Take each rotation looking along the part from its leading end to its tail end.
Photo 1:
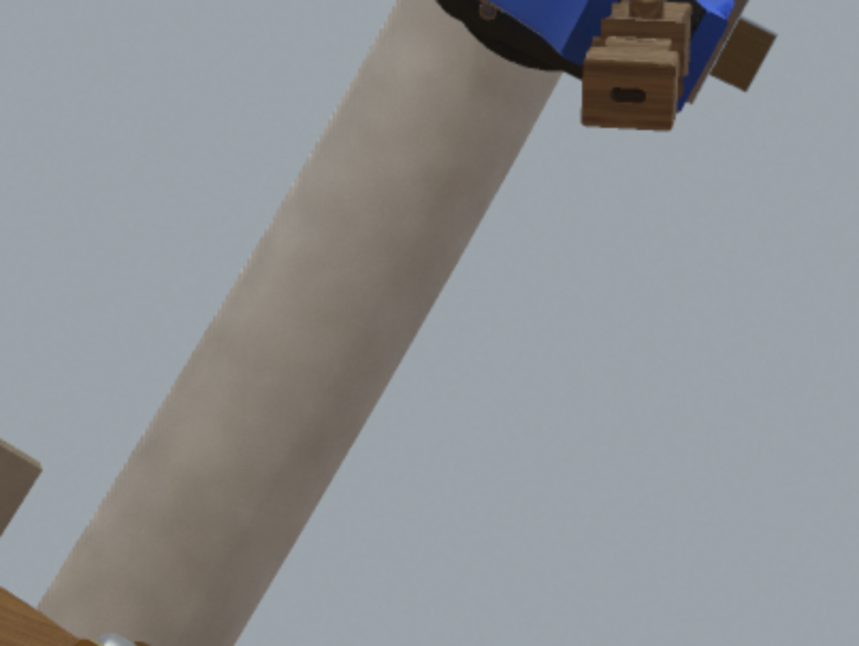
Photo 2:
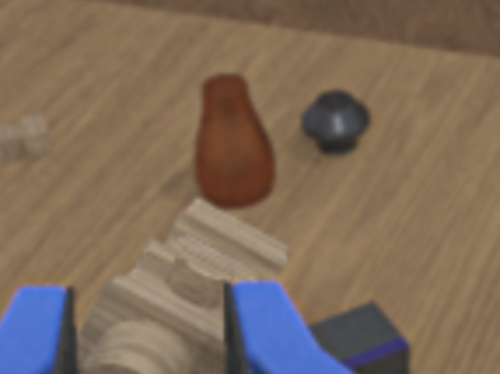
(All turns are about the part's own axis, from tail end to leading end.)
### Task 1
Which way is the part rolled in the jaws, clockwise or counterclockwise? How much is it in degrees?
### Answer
27° counterclockwise

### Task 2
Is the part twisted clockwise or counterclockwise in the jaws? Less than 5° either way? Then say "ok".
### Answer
Counterclockwise

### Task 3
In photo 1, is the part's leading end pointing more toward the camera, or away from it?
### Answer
Toward
